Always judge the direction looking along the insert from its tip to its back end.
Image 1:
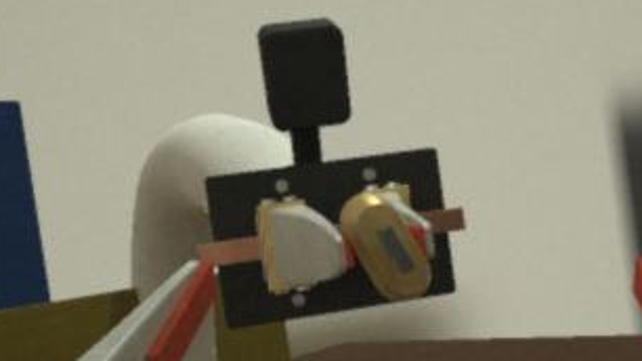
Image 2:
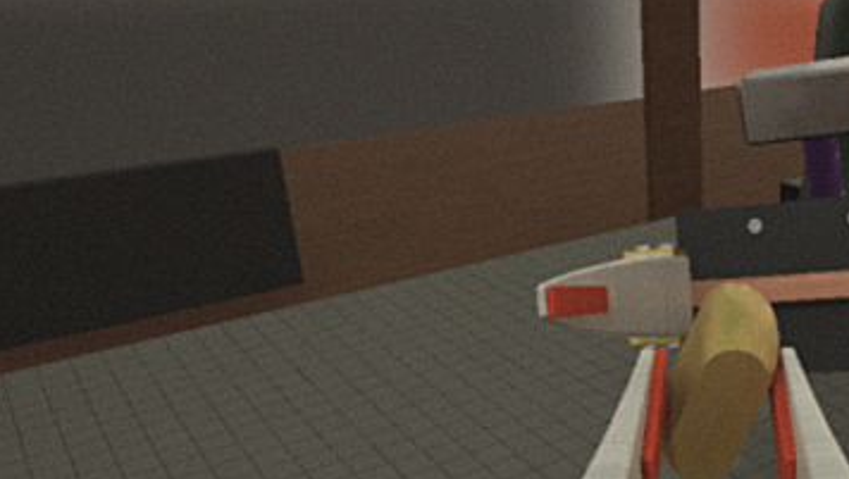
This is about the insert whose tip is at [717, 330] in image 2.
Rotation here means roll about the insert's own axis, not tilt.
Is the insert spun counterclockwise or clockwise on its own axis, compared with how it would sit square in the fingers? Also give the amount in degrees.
counterclockwise, 22.9 degrees
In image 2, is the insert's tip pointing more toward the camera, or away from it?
away
